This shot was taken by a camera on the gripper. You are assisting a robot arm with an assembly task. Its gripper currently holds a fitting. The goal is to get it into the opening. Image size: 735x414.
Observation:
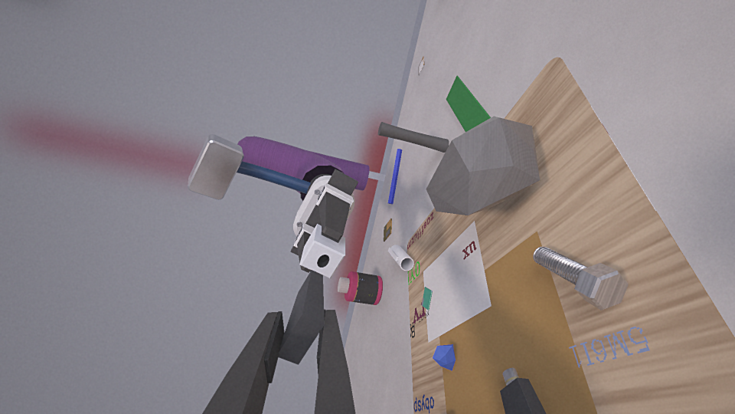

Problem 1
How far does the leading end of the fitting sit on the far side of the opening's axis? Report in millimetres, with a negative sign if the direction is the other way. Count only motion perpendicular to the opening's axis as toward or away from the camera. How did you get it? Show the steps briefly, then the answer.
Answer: Tip at (311, 276), opening at (323, 261)
Gap along the axis ≈ 19.6 mm
Pushed straight in, it lands at (314, 259)
Its miss has a component of 0.2 px towards the camera
Scale that way ≈ 1.36 px/mm
Offset = 0.2 / 1.36 = 0.1 mm
Final answer: -0.1
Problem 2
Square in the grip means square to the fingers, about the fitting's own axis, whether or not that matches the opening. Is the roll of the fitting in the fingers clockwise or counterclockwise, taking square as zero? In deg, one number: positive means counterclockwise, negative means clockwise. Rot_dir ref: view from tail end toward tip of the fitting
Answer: -31
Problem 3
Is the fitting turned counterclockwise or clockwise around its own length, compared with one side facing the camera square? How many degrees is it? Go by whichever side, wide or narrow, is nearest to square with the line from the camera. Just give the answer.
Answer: Clockwise, 18 deg
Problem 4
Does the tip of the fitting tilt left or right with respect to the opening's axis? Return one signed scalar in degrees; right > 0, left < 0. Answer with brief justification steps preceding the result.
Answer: Tip at (311, 276)
50 mm back along its center line: (300, 339)
If it were straight, that would be at (300, 339)
The difference has a component of 0.1 px left
At about 2.28 px/mm, that's 0.1 / 2.28 = 0.0 mm
Its tail end leans asin(0.0 / 50) = 0° that way
Final answer: 0
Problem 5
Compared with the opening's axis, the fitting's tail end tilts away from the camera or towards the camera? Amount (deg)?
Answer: 0 deg
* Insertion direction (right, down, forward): [-0.06, -0.36, 0.93]
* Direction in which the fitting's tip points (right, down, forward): [-0.06, -0.35, 0.93]
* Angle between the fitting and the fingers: 0 deg
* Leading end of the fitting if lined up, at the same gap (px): (321, 278)
